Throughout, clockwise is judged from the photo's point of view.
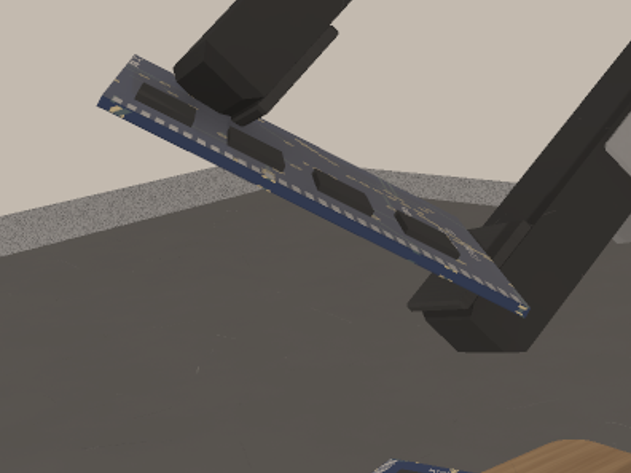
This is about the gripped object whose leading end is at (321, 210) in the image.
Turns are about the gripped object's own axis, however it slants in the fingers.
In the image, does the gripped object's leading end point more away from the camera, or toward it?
Toward

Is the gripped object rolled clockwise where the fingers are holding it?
No

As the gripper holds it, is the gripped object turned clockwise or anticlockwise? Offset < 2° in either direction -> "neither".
Anticlockwise
